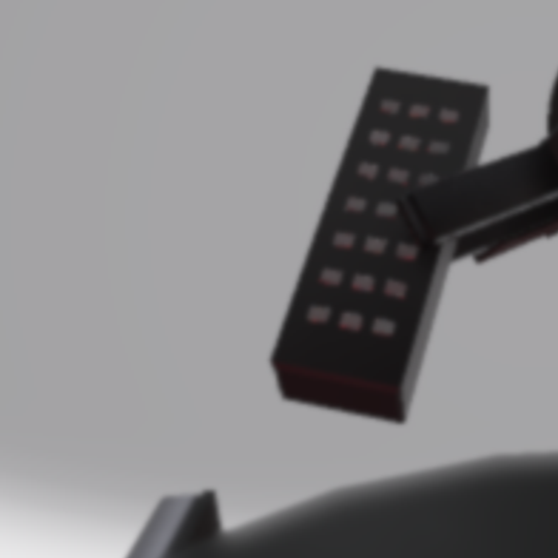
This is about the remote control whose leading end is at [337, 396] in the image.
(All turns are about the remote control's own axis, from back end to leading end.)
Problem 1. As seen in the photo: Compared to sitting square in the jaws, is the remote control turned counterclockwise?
Yes
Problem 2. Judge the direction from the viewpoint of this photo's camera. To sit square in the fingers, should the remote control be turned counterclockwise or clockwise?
Clockwise
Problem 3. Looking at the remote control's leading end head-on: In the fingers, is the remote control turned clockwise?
No
